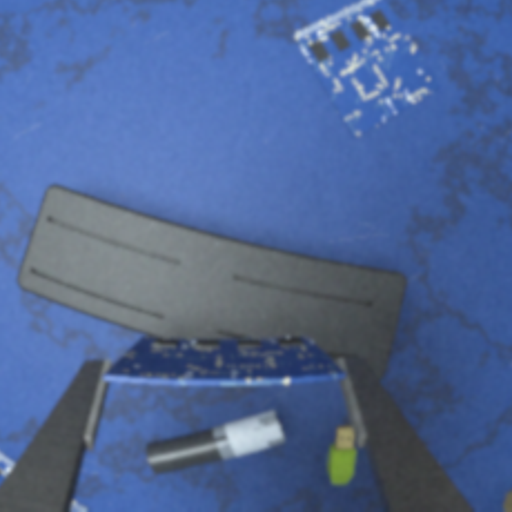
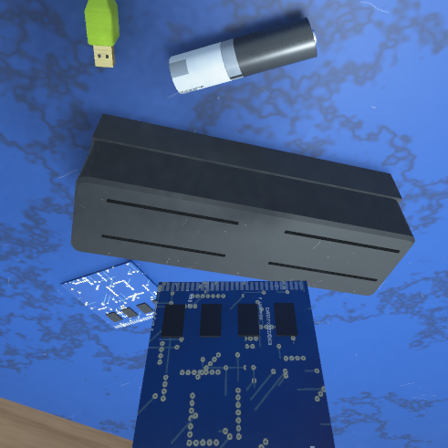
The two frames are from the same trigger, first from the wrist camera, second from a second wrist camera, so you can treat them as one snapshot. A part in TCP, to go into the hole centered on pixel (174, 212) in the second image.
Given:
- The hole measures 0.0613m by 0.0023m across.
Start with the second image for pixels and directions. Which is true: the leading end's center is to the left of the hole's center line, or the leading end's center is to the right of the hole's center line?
right
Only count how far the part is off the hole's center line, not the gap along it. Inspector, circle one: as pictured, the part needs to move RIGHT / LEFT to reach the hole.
Left
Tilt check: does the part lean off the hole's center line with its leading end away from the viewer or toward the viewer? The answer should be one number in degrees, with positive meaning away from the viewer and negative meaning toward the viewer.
0
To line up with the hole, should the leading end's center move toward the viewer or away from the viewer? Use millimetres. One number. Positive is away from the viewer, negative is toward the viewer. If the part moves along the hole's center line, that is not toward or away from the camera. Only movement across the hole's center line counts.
-7
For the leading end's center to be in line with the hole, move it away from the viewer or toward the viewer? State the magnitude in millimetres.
toward, 7 mm
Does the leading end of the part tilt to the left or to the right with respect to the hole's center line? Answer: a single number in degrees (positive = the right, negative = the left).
0
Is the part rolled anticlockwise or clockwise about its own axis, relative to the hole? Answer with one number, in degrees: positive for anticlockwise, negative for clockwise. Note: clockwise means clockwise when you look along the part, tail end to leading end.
+15
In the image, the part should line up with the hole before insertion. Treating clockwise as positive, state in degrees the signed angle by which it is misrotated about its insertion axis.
-15°
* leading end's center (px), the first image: [224, 340]
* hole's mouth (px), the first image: [288, 346]
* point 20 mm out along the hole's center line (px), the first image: [294, 355]
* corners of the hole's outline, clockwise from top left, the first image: [219, 328], [358, 355], [356, 360], [217, 333]
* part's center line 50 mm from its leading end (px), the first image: [224, 368]
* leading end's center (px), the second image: [232, 282]
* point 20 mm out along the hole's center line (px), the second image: [168, 249]
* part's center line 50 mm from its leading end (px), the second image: [233, 434]
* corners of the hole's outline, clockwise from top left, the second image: [107, 198], [238, 221], [237, 225], [107, 202]
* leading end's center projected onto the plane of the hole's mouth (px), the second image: [232, 224]
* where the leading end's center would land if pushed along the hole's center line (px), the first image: [224, 328]
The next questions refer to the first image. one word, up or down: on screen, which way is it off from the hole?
up
